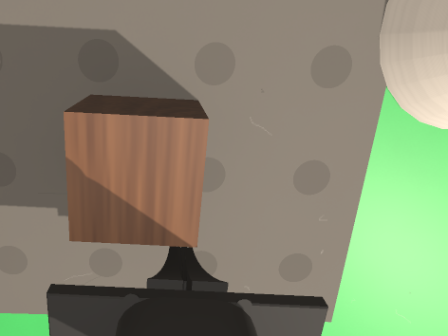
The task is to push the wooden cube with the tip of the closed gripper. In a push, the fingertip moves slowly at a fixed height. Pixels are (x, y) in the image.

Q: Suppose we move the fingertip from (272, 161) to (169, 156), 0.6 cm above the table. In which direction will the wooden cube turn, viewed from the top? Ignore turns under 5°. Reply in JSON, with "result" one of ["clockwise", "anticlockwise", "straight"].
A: {"result": "straight"}
